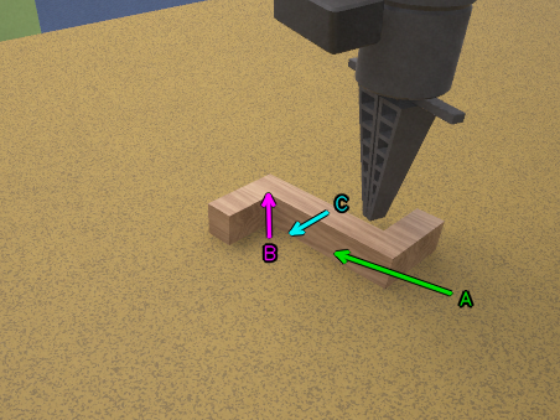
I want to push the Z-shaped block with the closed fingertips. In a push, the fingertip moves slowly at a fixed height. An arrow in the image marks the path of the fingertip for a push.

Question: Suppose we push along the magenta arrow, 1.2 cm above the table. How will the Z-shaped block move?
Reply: It slides, and turns clockwise by about 20° (seen from above).
